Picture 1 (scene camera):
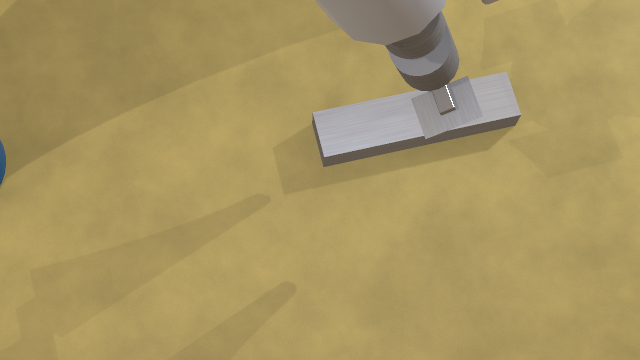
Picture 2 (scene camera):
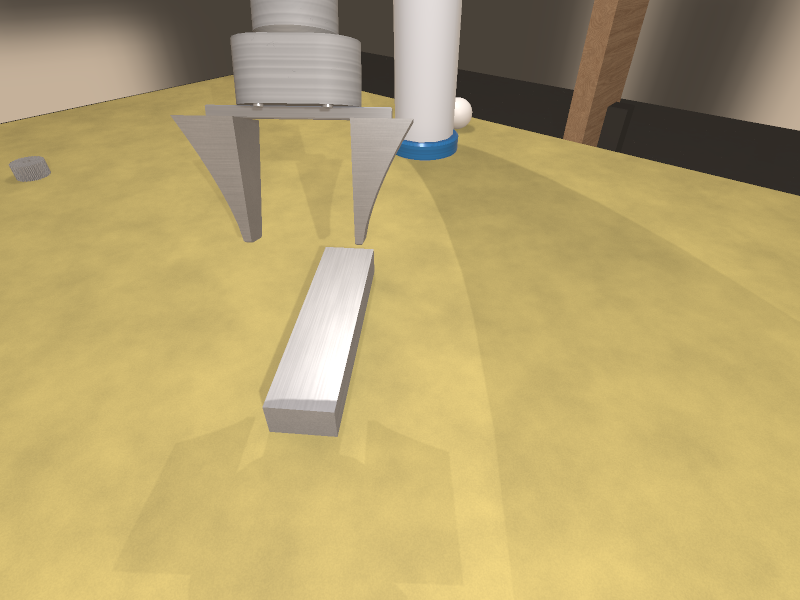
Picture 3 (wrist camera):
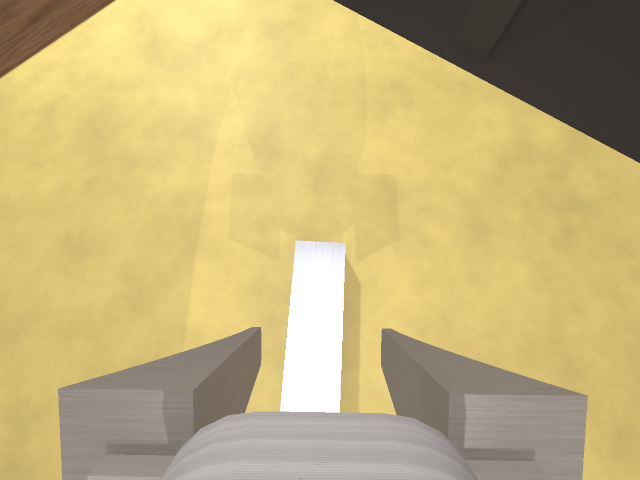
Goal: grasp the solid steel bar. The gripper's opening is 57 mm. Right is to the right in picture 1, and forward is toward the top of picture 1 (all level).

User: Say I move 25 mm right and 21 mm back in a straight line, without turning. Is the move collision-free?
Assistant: Yes
